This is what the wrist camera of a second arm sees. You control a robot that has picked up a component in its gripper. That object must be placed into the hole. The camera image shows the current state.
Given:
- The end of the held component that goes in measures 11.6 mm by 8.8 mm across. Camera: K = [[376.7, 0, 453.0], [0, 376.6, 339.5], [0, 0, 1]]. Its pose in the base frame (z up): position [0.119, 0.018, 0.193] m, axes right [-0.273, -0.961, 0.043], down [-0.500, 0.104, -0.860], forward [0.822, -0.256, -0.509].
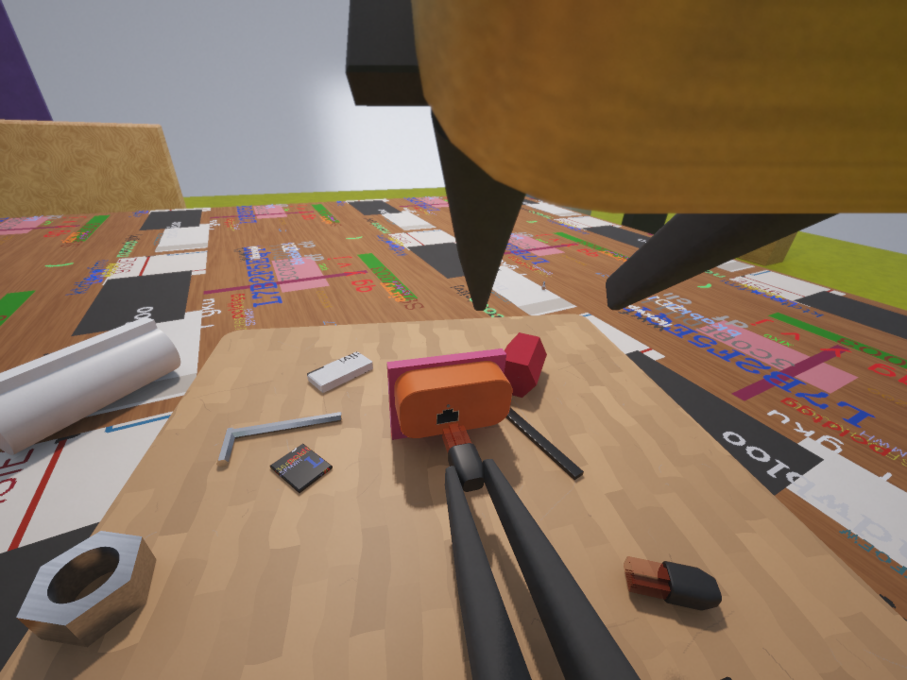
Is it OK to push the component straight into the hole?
Yes. It's lined up and straight, so slide it straight in.
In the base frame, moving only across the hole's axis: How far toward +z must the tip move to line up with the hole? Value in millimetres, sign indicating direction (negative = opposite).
0.1
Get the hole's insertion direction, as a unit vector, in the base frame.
[1.00, 0.00, 0.00]
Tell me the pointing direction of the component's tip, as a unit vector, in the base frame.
[1.00, 0.00, 0.00]
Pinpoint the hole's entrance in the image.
(447, 417)
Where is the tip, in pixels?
(452, 431)
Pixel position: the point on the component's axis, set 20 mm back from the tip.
(464, 460)
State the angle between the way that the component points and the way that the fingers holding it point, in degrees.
0°
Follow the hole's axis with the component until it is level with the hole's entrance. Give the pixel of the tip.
(447, 417)
